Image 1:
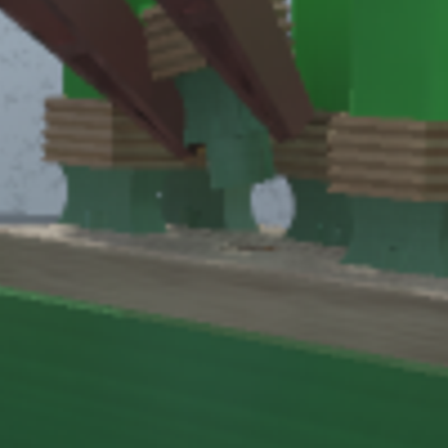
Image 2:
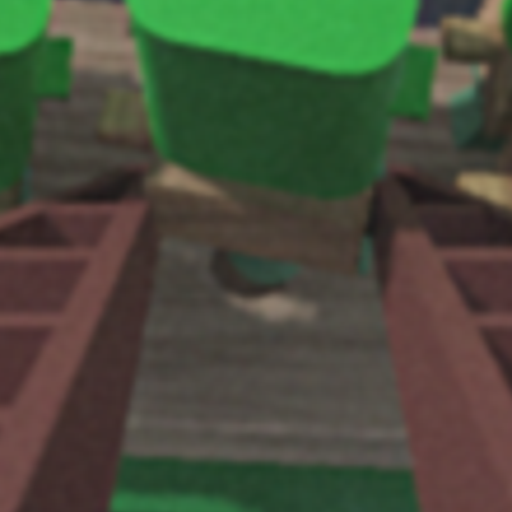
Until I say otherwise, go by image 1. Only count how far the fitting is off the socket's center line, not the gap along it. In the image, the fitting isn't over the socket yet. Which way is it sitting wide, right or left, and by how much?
Left, 1.7 mm
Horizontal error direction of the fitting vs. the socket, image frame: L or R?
L
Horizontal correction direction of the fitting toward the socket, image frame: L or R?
R
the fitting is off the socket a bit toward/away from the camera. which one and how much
toward, 2.2 mm
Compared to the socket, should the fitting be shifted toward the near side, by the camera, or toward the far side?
Toward the far side, 2.2 mm.
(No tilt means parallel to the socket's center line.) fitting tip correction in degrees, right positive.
-10
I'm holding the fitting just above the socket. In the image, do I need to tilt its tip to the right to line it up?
No
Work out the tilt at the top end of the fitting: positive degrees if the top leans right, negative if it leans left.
-10°
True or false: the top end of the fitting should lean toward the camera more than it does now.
True
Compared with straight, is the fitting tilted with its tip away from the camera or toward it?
It's tilted with its tip toward the camera.
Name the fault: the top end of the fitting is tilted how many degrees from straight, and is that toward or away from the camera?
3 degrees away from the camera
